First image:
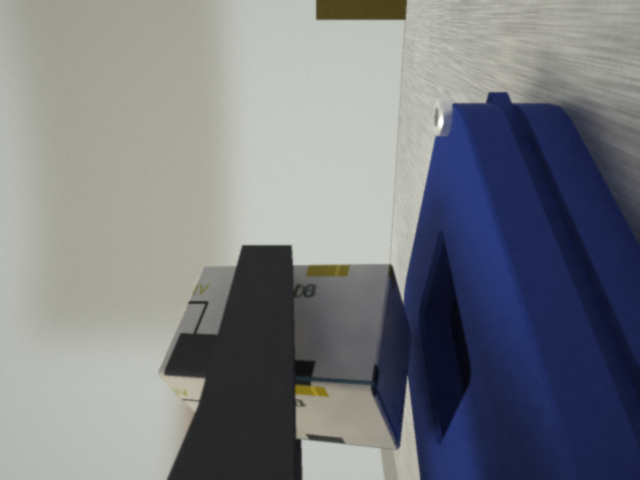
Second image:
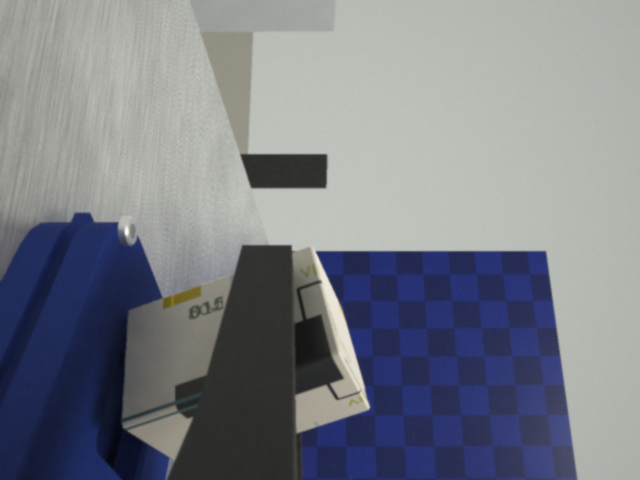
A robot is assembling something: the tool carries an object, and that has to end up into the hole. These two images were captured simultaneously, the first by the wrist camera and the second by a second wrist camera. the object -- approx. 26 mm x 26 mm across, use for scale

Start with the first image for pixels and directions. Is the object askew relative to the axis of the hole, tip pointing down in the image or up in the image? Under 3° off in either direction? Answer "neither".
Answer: neither
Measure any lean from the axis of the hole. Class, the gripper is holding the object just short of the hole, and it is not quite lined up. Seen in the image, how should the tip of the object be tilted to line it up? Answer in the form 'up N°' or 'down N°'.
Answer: up 2°
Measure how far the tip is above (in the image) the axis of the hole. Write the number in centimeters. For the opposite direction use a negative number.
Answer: -0.34
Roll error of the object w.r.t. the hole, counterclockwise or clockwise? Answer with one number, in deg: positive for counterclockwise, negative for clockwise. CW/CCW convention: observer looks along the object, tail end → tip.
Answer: 0
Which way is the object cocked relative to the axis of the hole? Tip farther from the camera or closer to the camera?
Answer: closer
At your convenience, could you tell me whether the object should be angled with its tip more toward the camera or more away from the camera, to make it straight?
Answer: Away
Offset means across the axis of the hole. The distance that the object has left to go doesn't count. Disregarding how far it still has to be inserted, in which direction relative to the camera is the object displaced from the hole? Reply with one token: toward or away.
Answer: away
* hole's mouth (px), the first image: (439, 338)
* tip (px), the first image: (396, 357)
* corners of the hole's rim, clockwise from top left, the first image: (441, 230), (470, 372), (437, 443), (418, 316)
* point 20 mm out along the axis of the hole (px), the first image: (326, 338)
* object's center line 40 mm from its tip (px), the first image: (211, 348)
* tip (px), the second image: (158, 390)
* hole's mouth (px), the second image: (134, 406)
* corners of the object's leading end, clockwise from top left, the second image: (127, 307), (185, 363), (188, 471), (119, 428)
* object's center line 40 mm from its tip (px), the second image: (338, 328)
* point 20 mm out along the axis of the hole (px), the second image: (225, 405)
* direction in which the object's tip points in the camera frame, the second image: [-0.94, 0.33, 0.07]
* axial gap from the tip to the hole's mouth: 0.69 cm
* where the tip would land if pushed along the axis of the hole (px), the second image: (125, 390)
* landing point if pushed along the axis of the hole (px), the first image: (432, 357)
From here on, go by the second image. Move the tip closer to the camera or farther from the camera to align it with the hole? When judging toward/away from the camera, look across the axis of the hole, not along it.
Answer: farther
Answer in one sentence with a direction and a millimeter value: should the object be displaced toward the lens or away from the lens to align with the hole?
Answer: It should be displaced 6.5 mm away from the lens.
